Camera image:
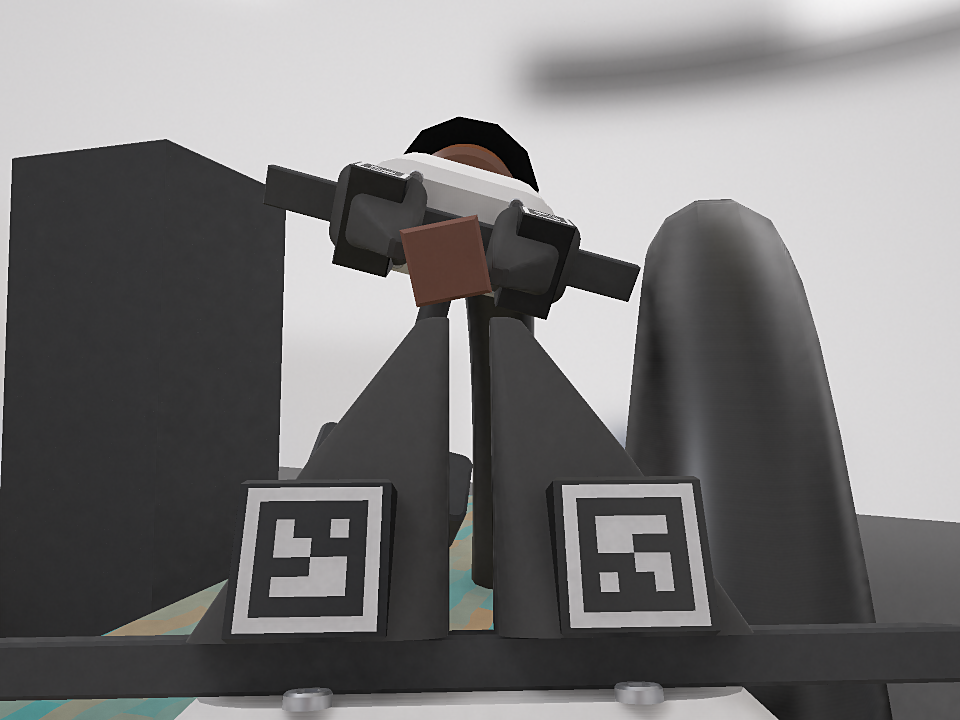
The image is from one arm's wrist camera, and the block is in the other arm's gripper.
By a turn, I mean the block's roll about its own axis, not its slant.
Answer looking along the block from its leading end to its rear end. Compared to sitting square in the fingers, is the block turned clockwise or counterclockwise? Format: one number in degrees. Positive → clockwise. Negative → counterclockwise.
-26
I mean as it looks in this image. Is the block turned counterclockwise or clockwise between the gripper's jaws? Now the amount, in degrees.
counterclockwise, 26°
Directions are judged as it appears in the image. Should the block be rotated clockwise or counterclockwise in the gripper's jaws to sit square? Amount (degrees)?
clockwise, 26°
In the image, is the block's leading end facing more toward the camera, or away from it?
toward
